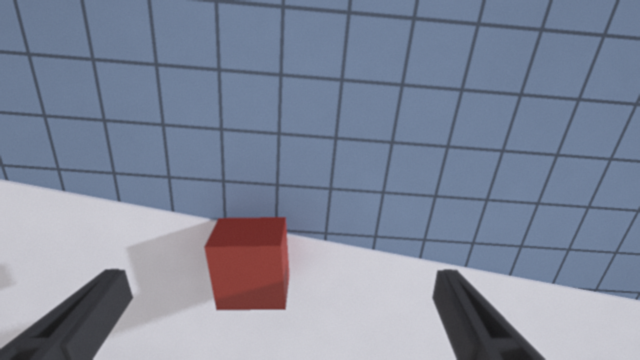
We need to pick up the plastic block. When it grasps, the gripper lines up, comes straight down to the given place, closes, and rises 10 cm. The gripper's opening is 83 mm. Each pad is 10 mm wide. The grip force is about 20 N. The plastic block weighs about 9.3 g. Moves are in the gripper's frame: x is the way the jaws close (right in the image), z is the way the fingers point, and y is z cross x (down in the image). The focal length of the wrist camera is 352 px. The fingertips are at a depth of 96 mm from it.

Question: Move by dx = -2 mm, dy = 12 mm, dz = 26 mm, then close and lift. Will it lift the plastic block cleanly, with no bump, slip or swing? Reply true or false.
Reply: true

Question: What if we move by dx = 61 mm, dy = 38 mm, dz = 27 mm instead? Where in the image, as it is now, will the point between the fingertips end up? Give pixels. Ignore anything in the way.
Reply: (450, 310)

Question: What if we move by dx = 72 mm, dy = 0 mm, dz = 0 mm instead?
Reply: (544, 283)

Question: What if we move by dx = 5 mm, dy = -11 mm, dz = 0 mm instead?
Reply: (298, 249)
